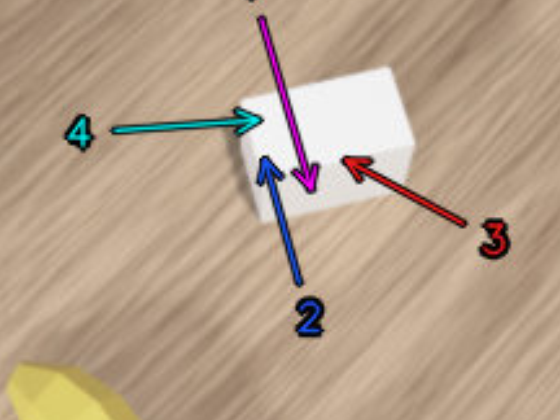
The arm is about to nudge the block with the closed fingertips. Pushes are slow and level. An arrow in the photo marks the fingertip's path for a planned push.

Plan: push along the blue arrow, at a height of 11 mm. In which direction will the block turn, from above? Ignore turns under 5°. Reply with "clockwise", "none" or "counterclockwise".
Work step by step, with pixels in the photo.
The push goes from (299, 283) to (264, 159).
In the photo, it goes mostly up.
The center of mass is at (324, 147). Projected to the push's height, it's at (323, 155).
The push's line passes left of the center of mass.
Pushing up, left of the center of mass, turns it clockwise.
Answer: clockwise
